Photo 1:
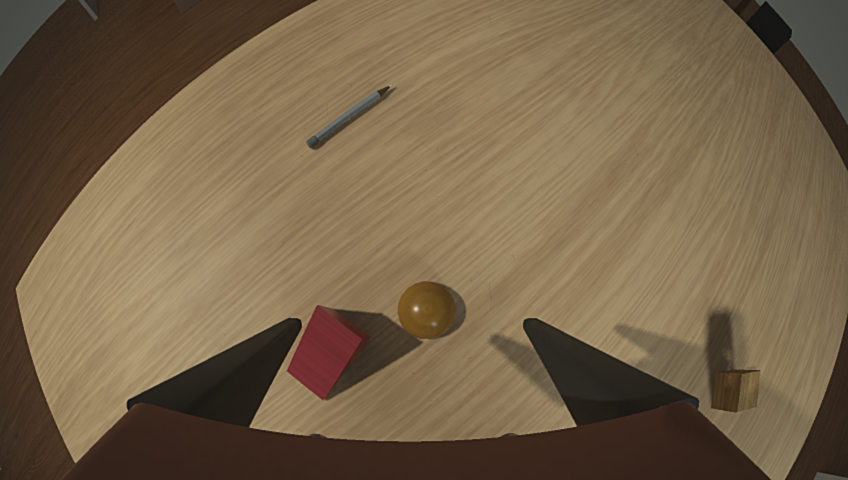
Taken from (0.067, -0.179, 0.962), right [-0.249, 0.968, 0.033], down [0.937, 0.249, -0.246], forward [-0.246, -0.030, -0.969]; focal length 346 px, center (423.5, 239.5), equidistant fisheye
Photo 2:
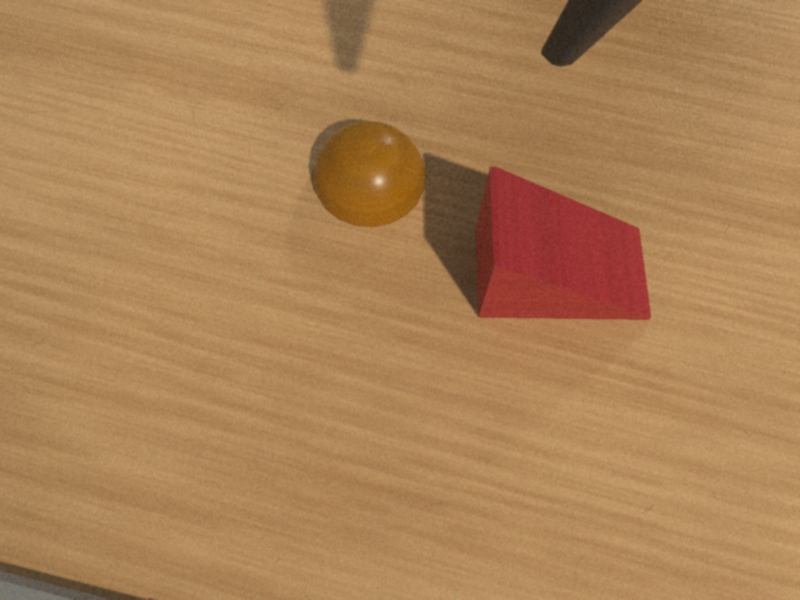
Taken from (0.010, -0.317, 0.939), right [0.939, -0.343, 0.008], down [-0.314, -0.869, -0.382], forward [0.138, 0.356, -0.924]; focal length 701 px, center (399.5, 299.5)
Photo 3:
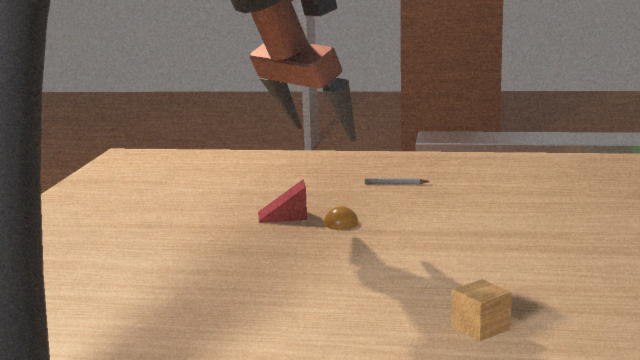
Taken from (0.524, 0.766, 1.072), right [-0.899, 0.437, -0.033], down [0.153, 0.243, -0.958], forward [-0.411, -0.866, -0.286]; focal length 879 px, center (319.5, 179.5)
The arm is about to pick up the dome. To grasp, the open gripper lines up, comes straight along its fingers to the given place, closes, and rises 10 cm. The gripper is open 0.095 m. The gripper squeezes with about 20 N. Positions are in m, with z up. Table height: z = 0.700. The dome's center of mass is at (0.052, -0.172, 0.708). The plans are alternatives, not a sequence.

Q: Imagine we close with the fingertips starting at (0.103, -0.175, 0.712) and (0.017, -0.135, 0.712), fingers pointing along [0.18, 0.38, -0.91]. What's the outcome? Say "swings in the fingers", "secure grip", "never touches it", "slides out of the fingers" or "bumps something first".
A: slides out of the fingers

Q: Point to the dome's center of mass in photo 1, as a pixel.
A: (427, 309)

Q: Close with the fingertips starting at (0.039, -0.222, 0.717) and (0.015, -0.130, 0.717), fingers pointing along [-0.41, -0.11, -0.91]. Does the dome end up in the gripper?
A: No
